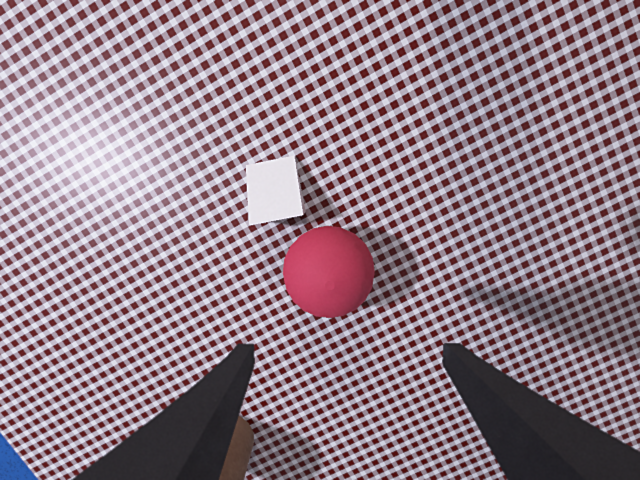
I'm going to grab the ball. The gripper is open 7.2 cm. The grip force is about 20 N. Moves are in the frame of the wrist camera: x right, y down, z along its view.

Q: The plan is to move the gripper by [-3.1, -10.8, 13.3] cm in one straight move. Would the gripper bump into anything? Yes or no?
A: No

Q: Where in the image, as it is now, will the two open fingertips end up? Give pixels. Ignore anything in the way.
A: [251, 161] and [339, 161]
